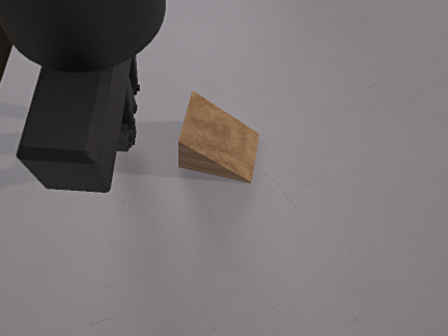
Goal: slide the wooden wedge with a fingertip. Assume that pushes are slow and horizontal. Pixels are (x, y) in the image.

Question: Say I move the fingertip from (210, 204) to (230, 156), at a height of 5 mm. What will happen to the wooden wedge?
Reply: It slides, and turns counterclockwise by about 25° (seen from above).
